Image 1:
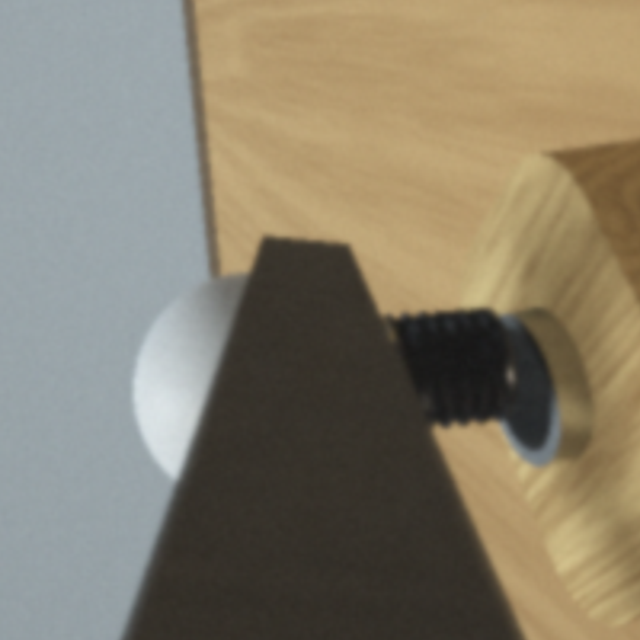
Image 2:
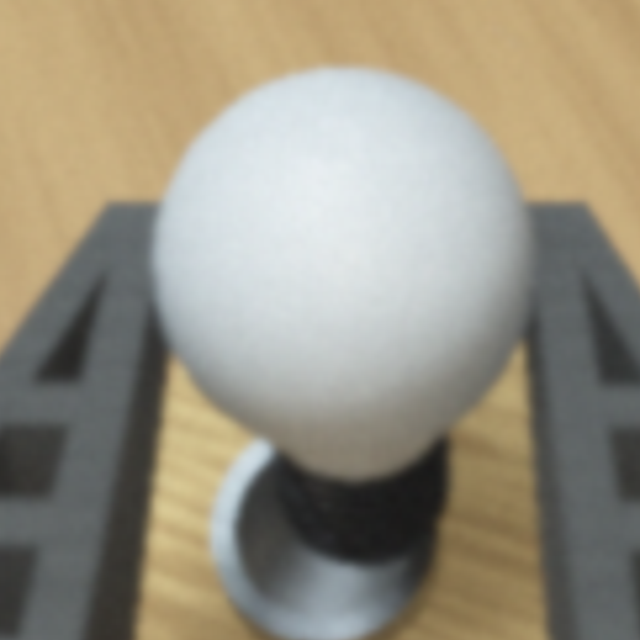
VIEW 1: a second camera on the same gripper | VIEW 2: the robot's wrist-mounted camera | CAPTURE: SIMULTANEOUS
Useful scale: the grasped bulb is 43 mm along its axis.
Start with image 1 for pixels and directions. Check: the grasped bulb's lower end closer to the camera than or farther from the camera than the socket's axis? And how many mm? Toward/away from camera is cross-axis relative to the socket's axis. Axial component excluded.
1.4 mm closer
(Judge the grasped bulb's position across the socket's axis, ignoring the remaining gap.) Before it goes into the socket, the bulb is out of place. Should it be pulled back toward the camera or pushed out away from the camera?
Pushed out
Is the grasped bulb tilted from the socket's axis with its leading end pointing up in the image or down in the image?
Down
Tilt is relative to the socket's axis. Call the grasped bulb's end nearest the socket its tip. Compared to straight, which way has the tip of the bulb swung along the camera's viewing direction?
Toward the camera
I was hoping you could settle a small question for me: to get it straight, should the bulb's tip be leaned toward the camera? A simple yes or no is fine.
No
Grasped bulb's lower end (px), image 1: [495, 363]
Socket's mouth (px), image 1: [519, 389]
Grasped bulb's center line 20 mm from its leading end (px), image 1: [333, 378]
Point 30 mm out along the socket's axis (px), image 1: [282, 439]
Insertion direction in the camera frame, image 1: [0.95, -0.12, 0.28]
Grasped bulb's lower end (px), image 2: [364, 487]
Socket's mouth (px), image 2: [324, 524]
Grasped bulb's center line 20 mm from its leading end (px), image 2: [351, 343]
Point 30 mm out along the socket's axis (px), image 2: [280, 342]
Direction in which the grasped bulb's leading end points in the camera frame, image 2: [0.06, 0.75, 0.66]
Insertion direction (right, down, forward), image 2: [0.10, 0.68, 0.73]
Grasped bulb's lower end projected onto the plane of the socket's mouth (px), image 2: [367, 503]
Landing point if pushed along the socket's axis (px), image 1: [517, 359]
